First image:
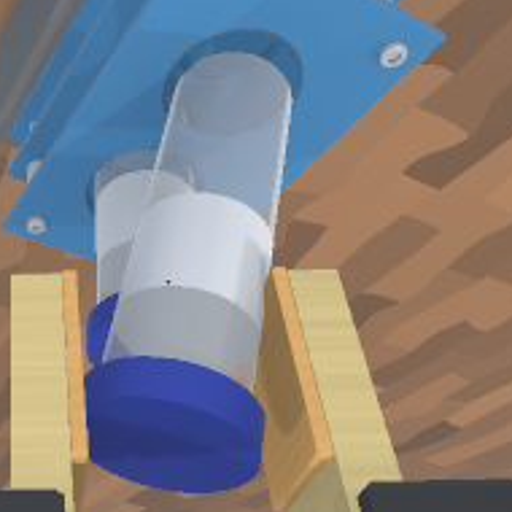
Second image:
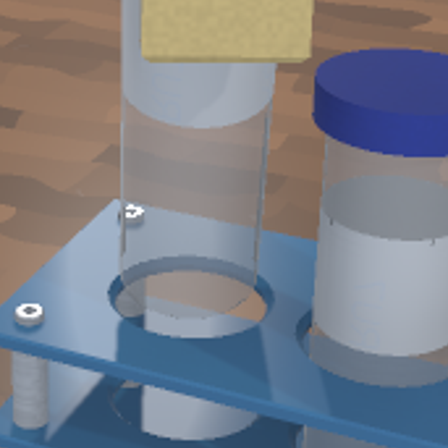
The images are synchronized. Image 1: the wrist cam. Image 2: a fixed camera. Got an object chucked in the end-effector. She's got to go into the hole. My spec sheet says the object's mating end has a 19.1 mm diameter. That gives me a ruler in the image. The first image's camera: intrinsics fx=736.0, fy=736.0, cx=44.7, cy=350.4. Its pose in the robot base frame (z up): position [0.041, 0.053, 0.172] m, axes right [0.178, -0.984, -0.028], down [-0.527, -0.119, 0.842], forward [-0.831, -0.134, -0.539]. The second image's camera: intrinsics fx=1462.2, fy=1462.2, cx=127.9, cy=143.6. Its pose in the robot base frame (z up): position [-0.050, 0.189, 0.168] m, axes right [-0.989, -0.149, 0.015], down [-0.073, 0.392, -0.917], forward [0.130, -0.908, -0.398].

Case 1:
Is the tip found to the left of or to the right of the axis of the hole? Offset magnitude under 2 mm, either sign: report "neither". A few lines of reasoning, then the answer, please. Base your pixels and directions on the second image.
Tip at (188, 275), hole at (191, 294)
Gap along the axis ≈ 3.2 mm
Pushed straight in, it lands at (187, 296)
Its miss has a component of 3.8 px to the left
Scale that way ≈ 7.17 px/mm
Offset = 3.8 / 7.17 = 0.5 mm
So: neither
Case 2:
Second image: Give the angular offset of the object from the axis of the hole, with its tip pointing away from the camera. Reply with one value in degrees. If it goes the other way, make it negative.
+14
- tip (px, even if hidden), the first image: (232, 100)
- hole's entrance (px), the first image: (231, 90)
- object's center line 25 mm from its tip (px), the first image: (210, 205)
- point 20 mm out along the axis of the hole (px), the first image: (245, 174)
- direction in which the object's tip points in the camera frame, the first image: [0.26, -0.81, 0.53]
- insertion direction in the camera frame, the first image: [0.03, -0.84, 0.54]
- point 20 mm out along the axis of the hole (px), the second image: (195, 164)
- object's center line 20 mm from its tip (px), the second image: (193, 161)
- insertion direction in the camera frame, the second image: [-0.01, 0.92, 0.40]
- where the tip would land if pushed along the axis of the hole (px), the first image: (230, 87)
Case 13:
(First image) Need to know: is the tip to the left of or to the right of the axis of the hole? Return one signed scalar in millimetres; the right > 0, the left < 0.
-0.1
